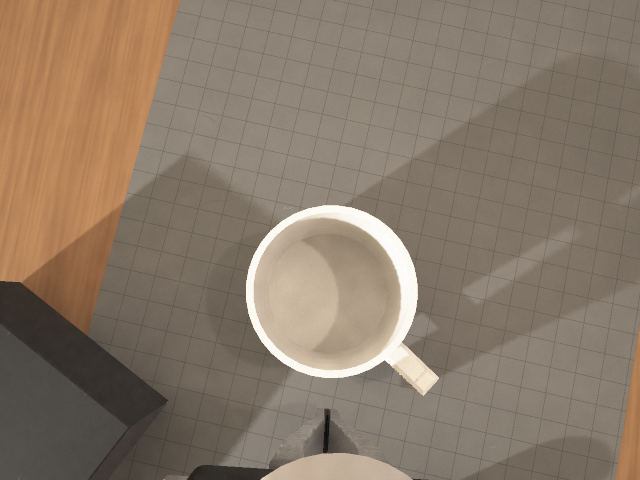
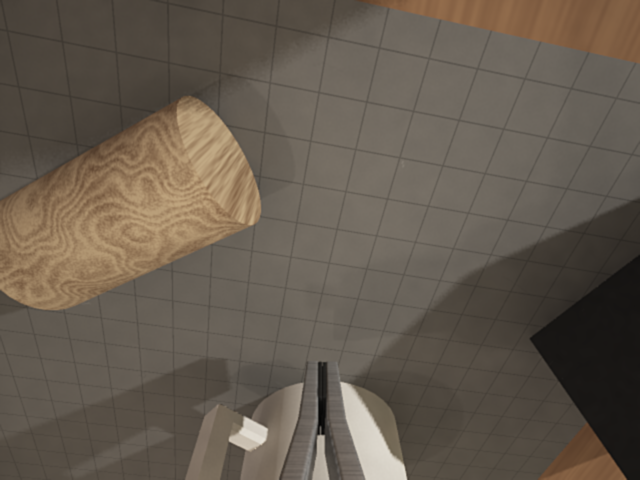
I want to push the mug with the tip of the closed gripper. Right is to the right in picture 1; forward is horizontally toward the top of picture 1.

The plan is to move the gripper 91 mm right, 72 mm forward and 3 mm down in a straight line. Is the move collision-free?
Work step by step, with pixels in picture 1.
Path of the gripper's tip: [325, 428] to [480, 300]
Height above the table: 30 mm to 27 mm
After 36 mm, a finger hits the mug at [409, 381].
Answer: No
